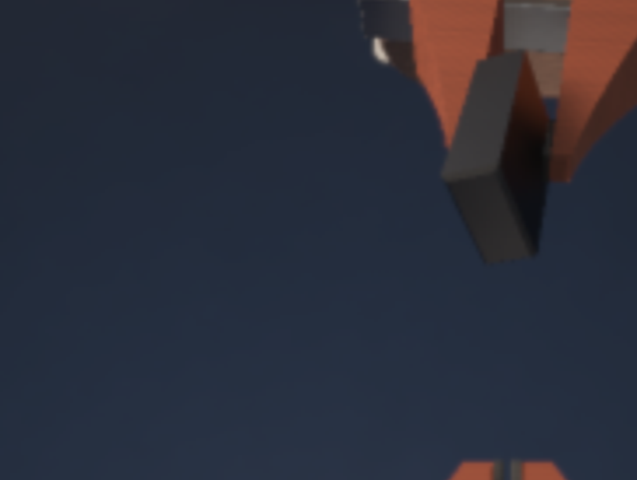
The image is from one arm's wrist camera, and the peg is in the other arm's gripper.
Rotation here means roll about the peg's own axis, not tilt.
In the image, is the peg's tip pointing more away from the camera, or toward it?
Toward
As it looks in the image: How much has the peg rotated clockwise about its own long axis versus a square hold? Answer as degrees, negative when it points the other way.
-20.0
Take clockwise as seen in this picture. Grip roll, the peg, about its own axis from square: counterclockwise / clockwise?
Counterclockwise
